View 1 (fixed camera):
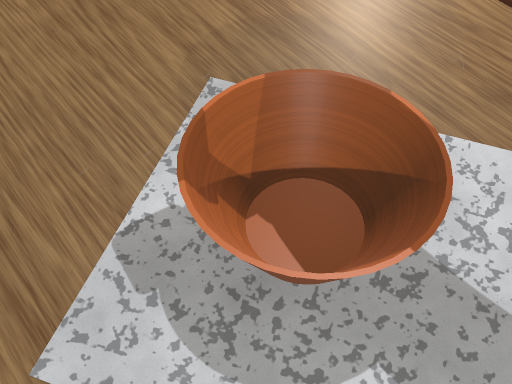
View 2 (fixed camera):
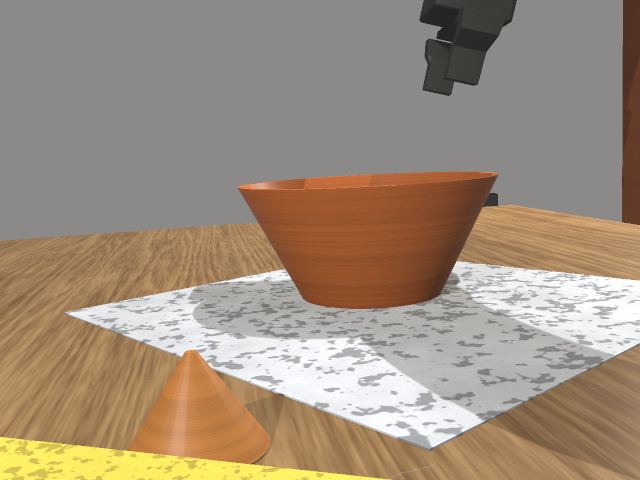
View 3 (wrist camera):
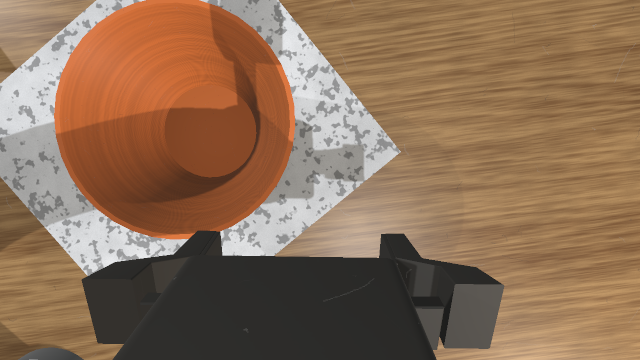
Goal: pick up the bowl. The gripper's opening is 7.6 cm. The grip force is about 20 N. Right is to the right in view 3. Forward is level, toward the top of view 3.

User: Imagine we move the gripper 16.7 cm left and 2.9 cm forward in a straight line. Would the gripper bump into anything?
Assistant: No.
